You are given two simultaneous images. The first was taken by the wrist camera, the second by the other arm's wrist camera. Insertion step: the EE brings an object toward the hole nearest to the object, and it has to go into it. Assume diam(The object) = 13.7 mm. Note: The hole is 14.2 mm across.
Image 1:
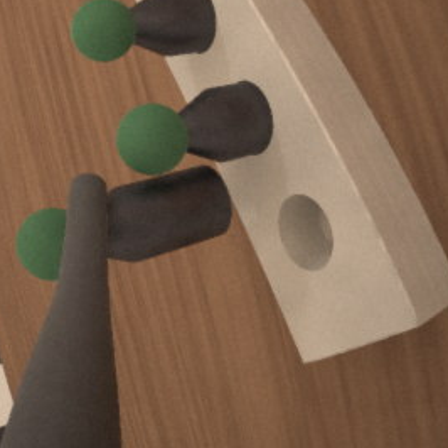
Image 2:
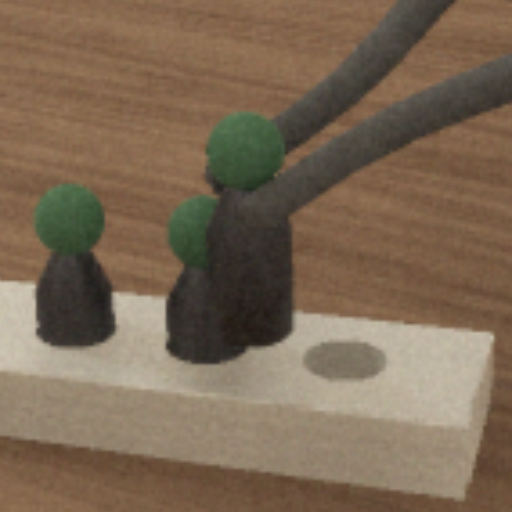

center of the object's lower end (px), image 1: (212, 199)
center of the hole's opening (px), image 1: (304, 233)
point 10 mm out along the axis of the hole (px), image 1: (261, 249)
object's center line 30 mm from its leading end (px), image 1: (61, 242)
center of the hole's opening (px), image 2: (344, 360)
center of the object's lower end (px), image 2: (252, 328)
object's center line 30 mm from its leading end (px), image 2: (245, 160)
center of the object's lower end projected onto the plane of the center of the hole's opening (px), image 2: (253, 377)
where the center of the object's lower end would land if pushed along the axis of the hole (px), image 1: (249, 188)
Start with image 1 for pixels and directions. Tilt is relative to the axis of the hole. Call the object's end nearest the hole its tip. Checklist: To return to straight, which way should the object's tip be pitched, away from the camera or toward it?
The tip should be pitched 2° away from the camera.
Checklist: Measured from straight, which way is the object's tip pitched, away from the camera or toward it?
The tip is pitched 2° toward the camera.
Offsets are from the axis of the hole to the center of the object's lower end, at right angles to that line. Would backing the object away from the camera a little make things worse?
Yes
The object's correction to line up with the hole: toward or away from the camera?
Toward
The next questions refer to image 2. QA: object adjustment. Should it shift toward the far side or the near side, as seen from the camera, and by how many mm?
Far side, 5.9 mm
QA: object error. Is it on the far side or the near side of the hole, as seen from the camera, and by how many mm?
Near side, 5.9 mm
